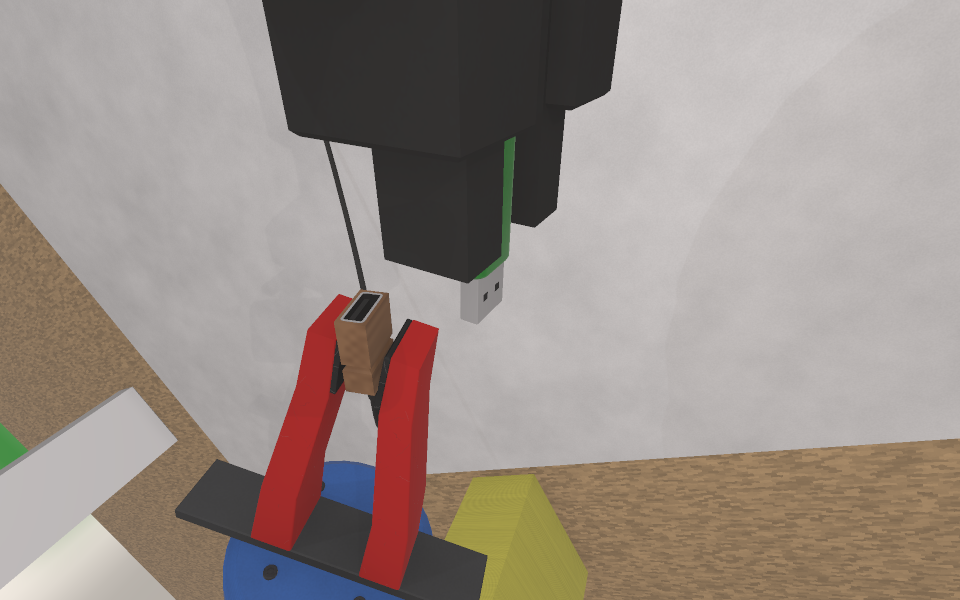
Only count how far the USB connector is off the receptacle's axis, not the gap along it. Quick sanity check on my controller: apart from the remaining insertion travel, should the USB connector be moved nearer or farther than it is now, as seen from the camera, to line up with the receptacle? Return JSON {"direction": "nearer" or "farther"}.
{"direction": "farther"}

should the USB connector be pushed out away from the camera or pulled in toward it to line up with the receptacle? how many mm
pushed out away from the camera, 11 mm

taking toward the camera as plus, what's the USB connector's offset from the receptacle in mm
+11 mm

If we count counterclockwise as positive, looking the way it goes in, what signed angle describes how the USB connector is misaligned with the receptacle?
-18.6°

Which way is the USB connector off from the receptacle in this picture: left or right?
right
